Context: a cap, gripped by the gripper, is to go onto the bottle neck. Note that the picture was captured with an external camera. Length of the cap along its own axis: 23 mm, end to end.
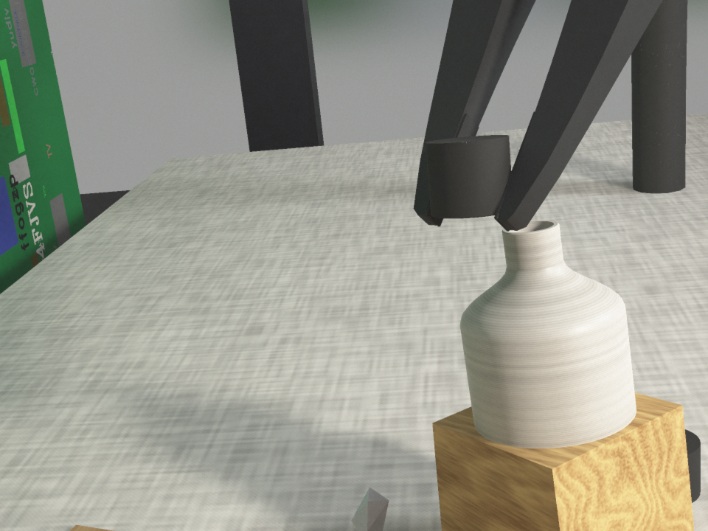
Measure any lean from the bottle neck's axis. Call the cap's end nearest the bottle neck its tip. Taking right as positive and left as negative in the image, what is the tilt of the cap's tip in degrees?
-3.6°

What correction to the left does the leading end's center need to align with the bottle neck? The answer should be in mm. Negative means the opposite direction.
-17.7

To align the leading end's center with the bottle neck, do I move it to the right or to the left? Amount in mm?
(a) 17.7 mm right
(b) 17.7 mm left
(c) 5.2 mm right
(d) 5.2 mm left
a

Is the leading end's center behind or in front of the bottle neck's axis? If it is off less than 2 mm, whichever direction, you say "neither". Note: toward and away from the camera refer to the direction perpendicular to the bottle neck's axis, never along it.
In front

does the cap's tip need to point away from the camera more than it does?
yes

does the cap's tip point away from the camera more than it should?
no
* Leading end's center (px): (472, 212)
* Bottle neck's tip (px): (530, 226)
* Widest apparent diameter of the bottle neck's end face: 58 px
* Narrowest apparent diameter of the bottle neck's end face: 12 px
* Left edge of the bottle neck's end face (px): (501, 230)
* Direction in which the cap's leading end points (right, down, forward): [0.09, 0.98, 0.17]
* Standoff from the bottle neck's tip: 12.2 mm
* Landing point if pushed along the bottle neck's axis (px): (477, 250)
